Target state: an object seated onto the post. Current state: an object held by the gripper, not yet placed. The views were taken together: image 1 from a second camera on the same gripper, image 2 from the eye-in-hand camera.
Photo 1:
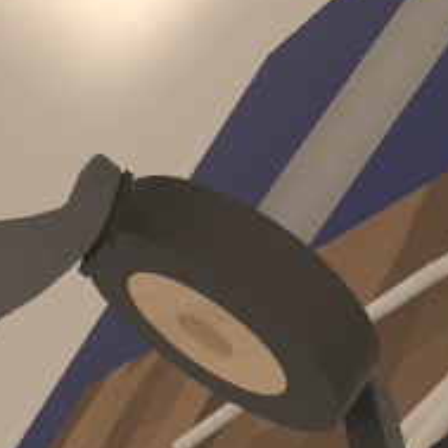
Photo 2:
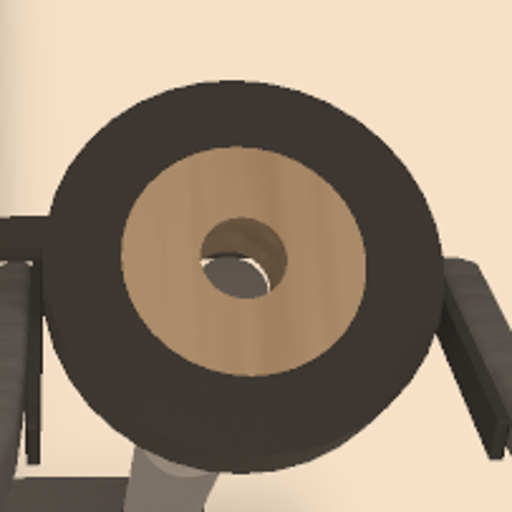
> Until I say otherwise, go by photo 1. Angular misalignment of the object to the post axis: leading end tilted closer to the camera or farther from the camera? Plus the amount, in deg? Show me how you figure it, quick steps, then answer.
If it were straight, the object would be seen about 70° from end-on
It's seen about 69° from end-on
Its back end leans 70 - 69 = 1° closer to the camera, so its leading end points farther from the camera
Answer: 1° farther
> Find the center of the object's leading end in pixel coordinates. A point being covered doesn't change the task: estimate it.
(248, 277)
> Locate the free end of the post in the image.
(251, 271)
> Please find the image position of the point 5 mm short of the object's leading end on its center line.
(226, 306)
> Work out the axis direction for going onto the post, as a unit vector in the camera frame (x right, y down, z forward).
[0.58, -0.79, 0.20]
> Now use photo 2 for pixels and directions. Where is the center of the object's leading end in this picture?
(229, 289)
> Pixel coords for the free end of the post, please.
(230, 293)
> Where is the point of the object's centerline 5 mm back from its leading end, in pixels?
(236, 274)
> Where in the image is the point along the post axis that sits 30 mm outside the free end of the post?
(267, 175)
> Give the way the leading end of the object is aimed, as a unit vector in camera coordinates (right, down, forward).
[-0.02, 0.36, 0.93]
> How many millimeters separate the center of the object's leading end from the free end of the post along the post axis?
0.9 mm
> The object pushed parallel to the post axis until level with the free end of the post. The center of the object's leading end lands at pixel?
(228, 292)
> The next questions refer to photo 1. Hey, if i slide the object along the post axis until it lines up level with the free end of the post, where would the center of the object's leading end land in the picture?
(252, 271)
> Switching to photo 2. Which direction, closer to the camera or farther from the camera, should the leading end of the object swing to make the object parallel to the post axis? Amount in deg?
1° closer
